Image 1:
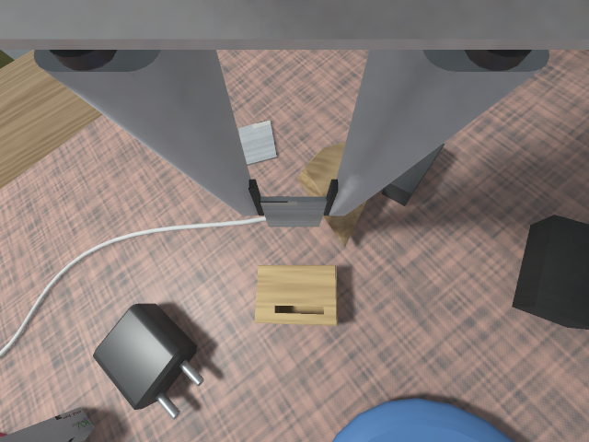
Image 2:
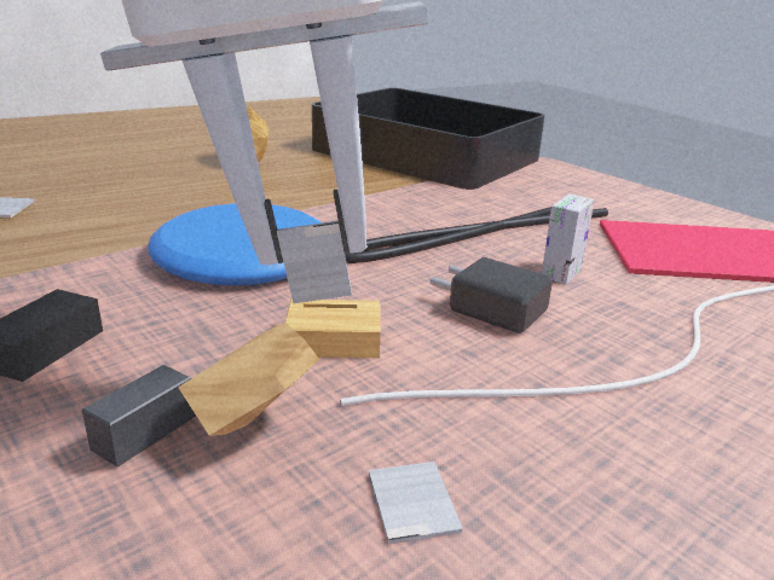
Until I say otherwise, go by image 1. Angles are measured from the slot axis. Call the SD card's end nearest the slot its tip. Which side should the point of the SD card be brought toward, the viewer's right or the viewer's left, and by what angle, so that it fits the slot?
The viewer's right, 10°
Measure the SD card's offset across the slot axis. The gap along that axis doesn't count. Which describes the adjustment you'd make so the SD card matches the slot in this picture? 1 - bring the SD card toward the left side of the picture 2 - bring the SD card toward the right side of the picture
1
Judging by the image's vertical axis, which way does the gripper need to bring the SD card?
Down
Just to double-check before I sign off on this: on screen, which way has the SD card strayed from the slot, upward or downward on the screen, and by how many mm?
Upward, 38.5 mm
